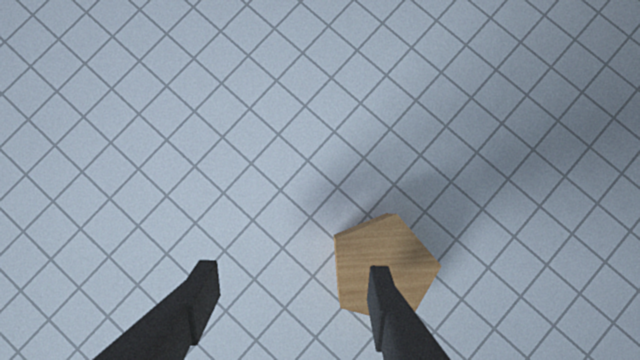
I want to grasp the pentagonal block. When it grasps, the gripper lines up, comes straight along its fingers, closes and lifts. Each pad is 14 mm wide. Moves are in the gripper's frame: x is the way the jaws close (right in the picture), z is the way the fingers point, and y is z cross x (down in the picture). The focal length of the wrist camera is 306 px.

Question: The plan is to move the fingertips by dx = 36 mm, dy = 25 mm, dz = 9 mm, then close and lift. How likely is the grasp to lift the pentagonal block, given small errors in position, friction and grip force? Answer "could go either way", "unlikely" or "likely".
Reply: could go either way

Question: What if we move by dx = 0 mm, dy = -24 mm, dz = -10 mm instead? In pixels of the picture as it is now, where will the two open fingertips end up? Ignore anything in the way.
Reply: (203, 236) and (377, 242)

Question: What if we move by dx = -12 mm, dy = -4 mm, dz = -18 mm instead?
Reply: (166, 300) and (340, 306)

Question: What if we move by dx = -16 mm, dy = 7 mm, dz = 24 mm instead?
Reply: (203, 256) and (326, 260)

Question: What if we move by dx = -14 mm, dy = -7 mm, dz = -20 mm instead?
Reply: (155, 299) and (335, 305)

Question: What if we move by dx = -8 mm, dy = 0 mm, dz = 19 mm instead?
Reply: (215, 250) and (343, 255)
